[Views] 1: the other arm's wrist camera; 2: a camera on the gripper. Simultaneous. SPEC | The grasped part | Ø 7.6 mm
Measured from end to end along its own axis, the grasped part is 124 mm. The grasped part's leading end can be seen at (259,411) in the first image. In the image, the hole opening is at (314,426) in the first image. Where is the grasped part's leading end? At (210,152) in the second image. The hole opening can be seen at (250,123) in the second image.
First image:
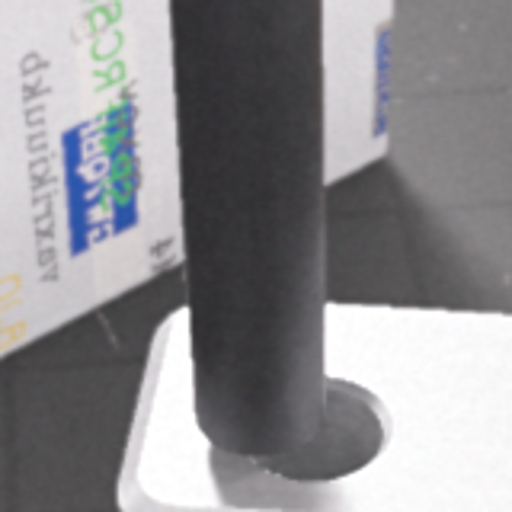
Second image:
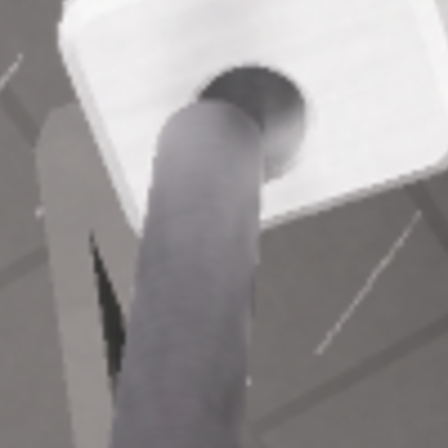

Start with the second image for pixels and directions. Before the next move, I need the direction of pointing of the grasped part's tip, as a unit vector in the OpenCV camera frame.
[0.11, -0.58, 0.81]
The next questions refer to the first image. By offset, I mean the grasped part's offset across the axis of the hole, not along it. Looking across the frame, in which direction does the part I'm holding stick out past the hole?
To the left.
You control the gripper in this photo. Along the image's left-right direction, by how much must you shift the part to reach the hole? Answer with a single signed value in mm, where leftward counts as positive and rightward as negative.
-3.1 mm
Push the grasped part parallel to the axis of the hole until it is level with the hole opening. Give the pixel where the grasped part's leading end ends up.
(260,429)
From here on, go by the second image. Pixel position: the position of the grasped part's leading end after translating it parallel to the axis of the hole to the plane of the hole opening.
(211,143)
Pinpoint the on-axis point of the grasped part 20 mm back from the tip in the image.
(194,281)
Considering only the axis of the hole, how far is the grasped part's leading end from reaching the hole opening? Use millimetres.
1.4 mm
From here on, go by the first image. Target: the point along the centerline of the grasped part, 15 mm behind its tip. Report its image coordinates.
(252,196)
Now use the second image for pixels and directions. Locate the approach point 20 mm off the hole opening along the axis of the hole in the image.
(240,254)
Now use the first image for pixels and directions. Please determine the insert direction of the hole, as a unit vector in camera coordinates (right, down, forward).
[0.05, 0.73, 0.68]
